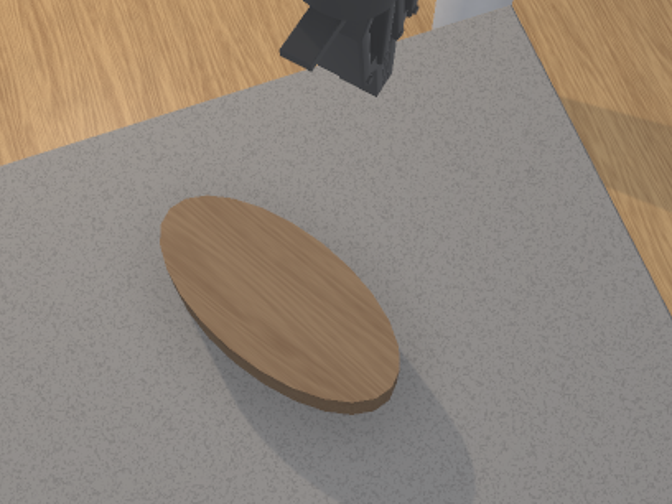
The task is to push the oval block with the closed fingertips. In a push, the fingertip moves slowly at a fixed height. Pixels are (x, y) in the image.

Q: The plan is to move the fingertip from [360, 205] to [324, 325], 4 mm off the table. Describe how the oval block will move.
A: It slides, and turns clockwise by about 30° (seen from above).
